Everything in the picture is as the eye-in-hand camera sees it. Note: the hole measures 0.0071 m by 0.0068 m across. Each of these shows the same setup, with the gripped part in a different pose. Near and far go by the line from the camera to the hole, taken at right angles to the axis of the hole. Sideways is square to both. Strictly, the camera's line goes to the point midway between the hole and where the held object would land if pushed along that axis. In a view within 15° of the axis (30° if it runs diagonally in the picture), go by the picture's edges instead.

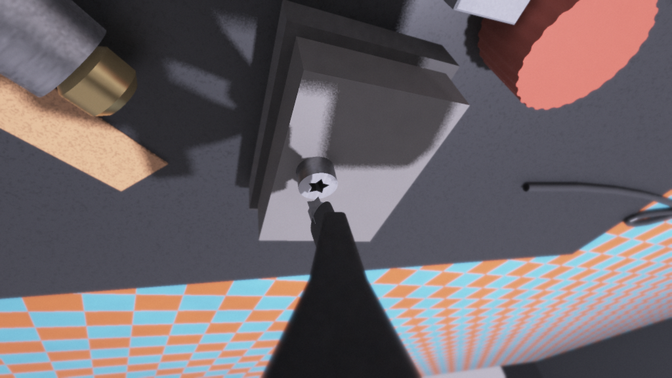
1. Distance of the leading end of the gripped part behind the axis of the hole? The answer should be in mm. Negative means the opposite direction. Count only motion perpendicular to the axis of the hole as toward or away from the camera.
-0.5
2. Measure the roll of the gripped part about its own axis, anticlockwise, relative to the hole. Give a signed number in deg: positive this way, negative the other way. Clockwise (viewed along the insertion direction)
-3
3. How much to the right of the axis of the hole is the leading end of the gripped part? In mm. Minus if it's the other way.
-1.9
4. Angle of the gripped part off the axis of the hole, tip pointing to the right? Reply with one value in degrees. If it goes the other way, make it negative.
-7

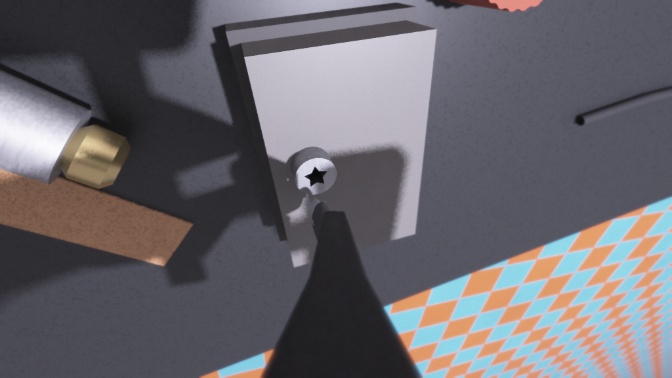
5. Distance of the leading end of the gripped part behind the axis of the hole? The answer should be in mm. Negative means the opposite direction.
7.6
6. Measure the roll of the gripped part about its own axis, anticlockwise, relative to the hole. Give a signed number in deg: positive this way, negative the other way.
-7
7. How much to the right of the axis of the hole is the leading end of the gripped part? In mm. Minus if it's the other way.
-3.3
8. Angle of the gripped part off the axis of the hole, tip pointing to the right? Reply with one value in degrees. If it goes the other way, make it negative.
0

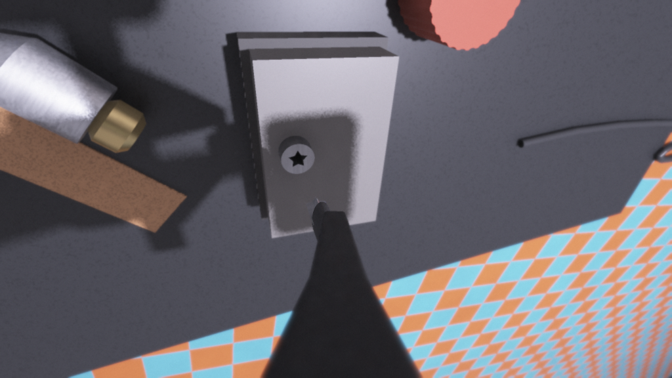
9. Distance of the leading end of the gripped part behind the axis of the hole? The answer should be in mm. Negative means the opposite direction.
0.0
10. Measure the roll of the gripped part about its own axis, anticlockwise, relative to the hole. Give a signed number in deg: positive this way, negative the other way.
0
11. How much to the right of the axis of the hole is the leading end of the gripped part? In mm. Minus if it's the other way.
0.0
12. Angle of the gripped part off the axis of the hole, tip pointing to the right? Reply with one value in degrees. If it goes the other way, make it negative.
0

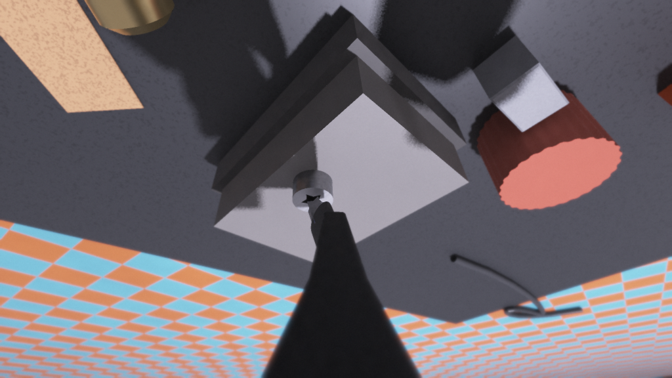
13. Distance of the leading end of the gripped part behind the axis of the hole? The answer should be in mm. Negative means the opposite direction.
-1.1
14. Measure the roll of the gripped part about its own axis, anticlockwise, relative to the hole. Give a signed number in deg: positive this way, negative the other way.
24
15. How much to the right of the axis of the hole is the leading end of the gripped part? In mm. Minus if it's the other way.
0.8
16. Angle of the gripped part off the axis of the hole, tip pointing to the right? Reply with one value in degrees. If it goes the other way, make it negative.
-13

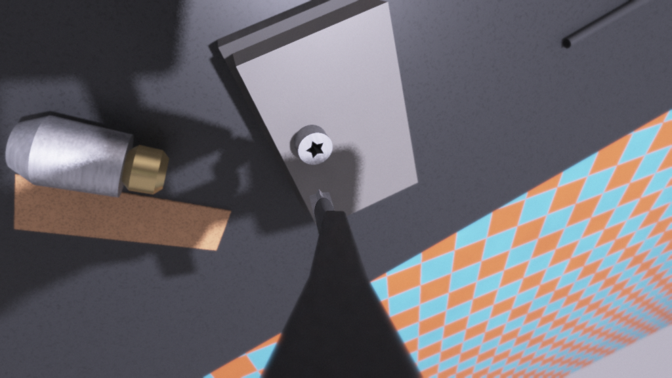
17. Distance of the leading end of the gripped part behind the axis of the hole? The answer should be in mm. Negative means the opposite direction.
0.1
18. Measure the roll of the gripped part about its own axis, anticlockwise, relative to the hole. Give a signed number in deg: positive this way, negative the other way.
-13
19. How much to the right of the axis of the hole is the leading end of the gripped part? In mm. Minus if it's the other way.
-6.1
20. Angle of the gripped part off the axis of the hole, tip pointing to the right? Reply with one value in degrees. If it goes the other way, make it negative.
8

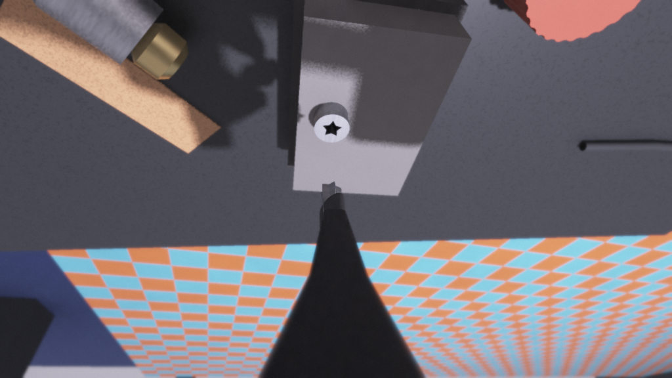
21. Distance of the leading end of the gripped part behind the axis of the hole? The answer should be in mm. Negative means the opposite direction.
-2.6
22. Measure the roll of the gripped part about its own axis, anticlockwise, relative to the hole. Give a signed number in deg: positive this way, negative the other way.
-14
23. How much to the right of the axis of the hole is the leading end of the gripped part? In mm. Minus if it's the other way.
-1.5
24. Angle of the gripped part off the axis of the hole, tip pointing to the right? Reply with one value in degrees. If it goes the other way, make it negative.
0

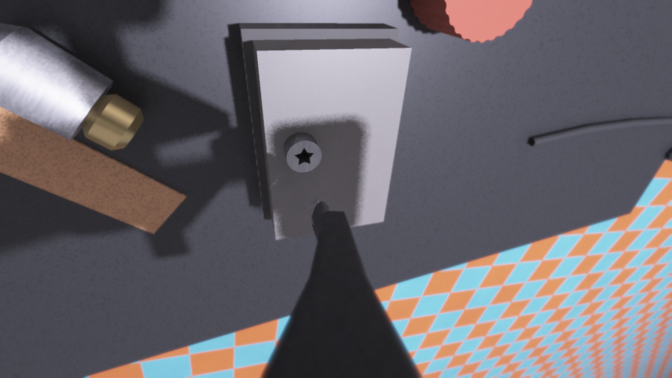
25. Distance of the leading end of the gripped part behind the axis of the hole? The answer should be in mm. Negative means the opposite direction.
3.3
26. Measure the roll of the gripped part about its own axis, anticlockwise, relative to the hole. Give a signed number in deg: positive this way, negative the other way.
0
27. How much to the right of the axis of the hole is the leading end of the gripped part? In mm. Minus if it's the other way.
-2.4
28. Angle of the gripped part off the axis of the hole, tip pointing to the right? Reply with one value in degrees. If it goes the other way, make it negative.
0
